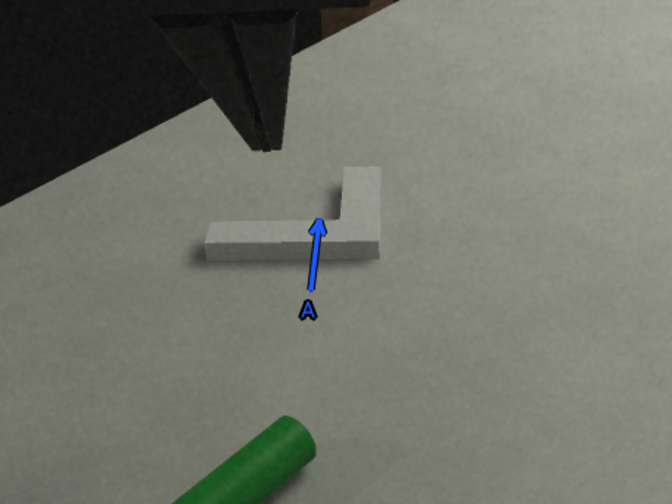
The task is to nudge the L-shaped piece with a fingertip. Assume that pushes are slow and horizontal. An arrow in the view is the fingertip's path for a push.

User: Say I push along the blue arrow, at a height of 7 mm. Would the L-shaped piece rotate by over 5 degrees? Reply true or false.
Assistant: false

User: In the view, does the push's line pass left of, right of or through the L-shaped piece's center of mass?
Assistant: Through it

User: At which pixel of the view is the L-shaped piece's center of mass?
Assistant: (321, 224)

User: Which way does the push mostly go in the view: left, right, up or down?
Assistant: up
